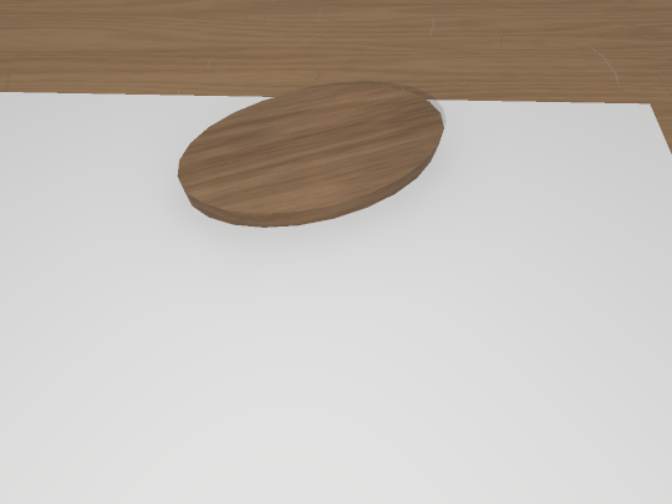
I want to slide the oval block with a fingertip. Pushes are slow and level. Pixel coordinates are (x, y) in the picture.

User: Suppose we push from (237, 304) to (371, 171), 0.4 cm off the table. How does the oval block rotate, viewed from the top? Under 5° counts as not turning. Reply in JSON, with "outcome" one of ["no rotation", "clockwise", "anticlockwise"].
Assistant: {"outcome": "anticlockwise"}
